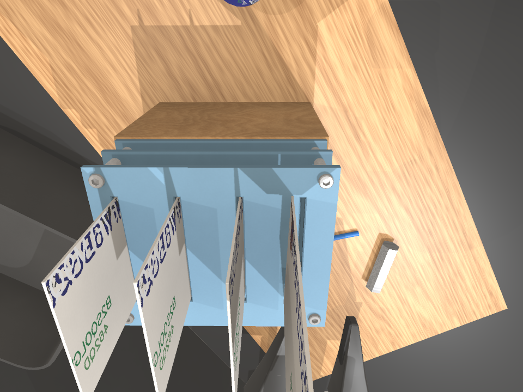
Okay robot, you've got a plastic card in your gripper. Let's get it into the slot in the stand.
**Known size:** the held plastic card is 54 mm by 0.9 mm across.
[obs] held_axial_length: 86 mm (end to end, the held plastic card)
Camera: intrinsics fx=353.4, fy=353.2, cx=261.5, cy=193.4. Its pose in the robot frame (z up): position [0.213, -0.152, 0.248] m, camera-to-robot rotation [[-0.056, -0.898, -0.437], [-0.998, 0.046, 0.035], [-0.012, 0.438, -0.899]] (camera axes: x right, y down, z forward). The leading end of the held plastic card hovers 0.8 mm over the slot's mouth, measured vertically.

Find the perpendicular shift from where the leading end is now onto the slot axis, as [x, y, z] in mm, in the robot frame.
[-1.9, -5.2, 0.0]
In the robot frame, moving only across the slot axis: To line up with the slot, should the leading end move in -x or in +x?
-x
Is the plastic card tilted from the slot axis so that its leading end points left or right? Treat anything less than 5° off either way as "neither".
neither
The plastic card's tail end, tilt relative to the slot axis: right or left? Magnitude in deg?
1° left
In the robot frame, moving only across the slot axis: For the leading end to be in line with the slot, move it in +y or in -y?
-y
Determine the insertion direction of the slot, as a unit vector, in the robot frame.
[0.00, 0.00, -1.00]
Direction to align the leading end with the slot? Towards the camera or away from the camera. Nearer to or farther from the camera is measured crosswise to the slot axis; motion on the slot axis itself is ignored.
Away
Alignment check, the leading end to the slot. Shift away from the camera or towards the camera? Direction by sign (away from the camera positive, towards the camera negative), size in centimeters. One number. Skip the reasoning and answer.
0.23
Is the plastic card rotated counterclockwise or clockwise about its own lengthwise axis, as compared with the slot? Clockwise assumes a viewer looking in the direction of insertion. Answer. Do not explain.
Clockwise
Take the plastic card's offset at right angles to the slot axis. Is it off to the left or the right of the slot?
left
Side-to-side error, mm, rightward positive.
-5.1 mm
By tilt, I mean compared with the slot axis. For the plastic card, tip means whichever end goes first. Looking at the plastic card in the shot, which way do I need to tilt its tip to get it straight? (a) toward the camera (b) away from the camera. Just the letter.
a
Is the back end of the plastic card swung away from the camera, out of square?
No
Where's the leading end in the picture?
x=288, y=251
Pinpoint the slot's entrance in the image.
x=300, y=253
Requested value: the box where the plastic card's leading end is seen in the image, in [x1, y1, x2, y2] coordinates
[283, 198, 293, 298]
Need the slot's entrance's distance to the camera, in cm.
15.9 cm
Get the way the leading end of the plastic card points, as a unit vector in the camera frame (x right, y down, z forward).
[0.04, -0.42, 0.91]
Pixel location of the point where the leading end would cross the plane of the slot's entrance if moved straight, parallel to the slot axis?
x=288, y=250
